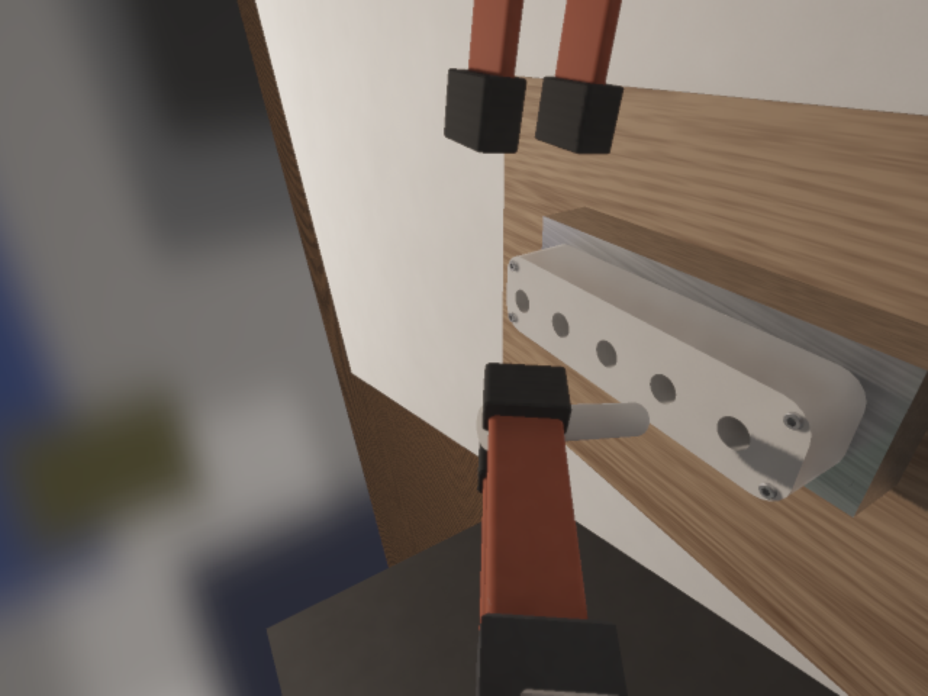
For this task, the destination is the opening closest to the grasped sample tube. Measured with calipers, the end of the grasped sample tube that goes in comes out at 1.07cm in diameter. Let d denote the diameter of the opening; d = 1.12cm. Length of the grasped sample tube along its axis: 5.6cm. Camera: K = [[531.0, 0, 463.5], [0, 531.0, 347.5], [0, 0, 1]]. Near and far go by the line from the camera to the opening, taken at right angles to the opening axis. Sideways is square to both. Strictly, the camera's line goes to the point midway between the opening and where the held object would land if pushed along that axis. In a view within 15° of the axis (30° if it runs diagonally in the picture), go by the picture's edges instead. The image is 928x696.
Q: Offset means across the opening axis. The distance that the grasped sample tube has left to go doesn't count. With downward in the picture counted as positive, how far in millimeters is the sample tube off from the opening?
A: +5.4 mm
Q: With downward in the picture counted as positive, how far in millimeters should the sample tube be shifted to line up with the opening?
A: -5.4 mm
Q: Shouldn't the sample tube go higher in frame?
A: Yes
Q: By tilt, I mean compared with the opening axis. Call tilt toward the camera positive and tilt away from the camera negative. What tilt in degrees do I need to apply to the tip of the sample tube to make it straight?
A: +9°
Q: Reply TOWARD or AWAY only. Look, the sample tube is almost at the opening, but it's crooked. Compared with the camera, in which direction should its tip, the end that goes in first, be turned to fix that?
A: TOWARD
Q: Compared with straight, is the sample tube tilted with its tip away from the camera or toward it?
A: It's tilted with its tip away from the camera.
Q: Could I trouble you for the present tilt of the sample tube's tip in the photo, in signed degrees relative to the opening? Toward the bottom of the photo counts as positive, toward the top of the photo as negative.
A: +16°
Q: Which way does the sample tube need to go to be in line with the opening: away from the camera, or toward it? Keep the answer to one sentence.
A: It needs to go away from the camera.
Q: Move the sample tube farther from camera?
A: Yes
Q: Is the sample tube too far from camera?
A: No
